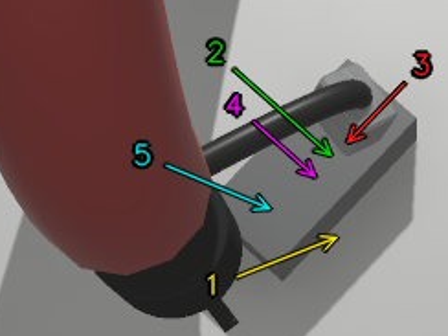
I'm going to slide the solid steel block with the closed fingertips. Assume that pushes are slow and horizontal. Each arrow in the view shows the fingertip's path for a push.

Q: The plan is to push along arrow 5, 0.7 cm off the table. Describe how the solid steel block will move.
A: It slides, and turns counterclockwise by about 30° (seen from above).
